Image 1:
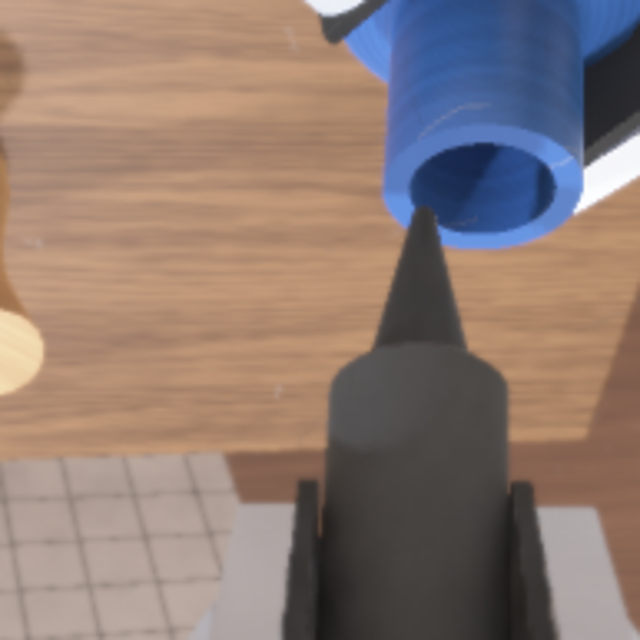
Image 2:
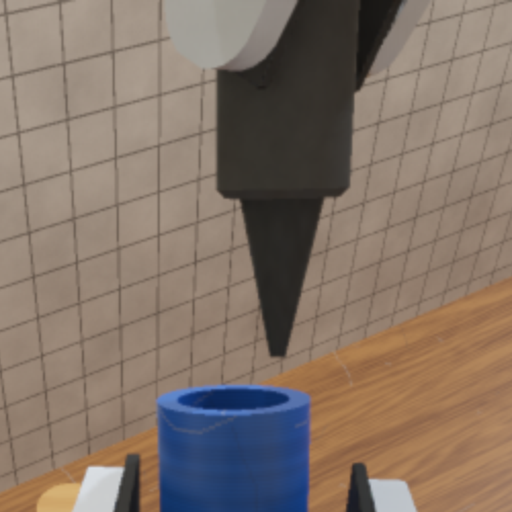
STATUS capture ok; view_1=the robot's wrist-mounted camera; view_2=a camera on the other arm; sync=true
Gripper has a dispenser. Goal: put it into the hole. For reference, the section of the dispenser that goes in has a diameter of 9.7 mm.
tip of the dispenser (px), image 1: (423, 213)
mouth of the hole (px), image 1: (481, 190)
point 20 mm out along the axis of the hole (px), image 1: (477, 377)
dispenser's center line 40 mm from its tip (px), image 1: (412, 621)
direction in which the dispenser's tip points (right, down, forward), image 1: [0.07, -0.90, 0.44]
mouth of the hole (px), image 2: (233, 398)
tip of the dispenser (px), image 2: (277, 356)
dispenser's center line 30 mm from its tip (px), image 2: (285, 85)
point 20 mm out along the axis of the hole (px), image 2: (232, 225)
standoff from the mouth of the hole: 5 mm
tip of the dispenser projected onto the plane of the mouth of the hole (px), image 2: (277, 394)
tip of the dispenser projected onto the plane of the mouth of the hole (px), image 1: (425, 171)
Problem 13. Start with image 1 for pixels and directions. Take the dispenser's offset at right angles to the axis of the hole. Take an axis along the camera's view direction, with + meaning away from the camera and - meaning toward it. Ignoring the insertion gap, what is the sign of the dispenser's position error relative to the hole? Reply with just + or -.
-
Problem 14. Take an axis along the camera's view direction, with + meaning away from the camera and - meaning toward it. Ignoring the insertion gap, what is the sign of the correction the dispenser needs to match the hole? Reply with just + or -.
+
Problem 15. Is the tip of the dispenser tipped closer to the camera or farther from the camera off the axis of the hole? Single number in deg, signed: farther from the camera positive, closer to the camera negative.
2
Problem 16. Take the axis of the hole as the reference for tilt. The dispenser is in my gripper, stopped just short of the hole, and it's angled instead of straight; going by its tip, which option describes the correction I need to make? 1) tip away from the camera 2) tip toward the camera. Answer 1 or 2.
2
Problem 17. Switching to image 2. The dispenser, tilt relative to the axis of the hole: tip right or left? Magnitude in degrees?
left, 1°
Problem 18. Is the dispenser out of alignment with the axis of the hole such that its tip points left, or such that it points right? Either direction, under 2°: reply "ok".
ok
